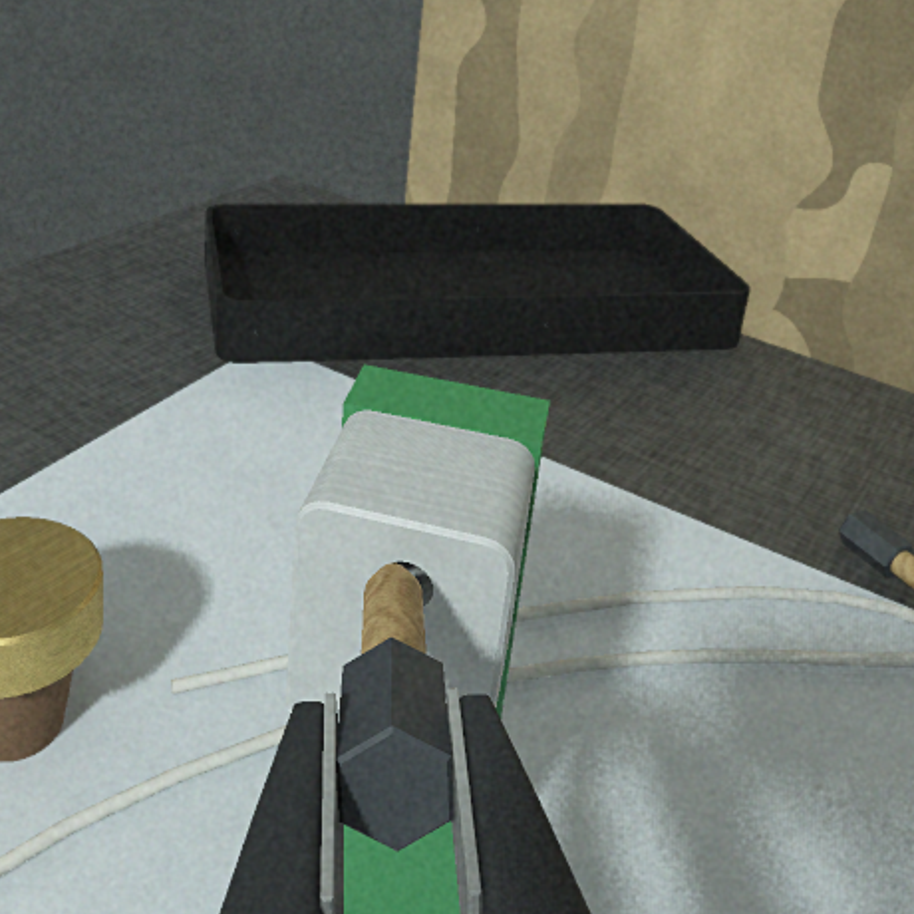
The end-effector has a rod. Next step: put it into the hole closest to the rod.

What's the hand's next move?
Tilt the rod's back end 9 degrees left and 18 degrees away from the camera, pivoting on its tip. Move the rod 2.0 mm right and 4.1 mm away from the camera. Then slide it straight in.
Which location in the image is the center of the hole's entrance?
(405, 585)
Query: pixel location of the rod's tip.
(392, 579)
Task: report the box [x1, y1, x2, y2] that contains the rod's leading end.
[375, 563, 410, 596]
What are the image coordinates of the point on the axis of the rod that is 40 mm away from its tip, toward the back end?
(394, 743)
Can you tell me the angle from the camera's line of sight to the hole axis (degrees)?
41 degrees
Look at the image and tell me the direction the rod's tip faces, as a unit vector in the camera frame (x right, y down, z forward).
[0.03, -0.10, 0.99]
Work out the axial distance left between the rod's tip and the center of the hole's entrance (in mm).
4.6 mm
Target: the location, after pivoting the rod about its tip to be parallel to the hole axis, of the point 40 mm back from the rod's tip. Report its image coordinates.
(310, 812)
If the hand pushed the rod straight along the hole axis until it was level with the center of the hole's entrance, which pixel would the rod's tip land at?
(400, 559)
